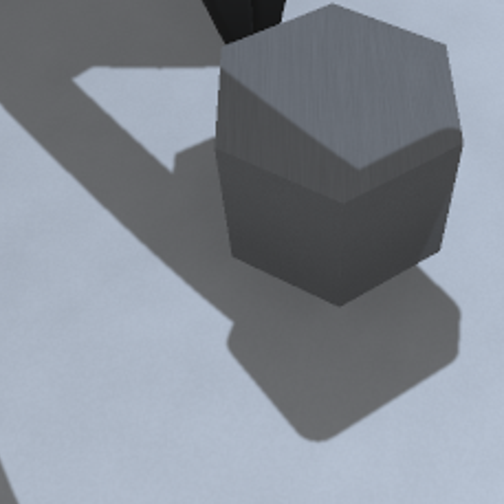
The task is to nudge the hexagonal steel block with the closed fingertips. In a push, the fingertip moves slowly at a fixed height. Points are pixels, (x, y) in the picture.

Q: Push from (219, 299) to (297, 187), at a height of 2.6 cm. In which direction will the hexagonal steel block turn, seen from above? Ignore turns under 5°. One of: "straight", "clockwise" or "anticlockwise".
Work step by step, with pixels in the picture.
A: In the picture, it goes mostly up.
The center of mass is at (335, 153). Projected to the push's height, it's at (336, 132).
The push's line passes through the center of mass.
Pushing up, through the center of mass, slides it with almost no turn.
Answer: straight
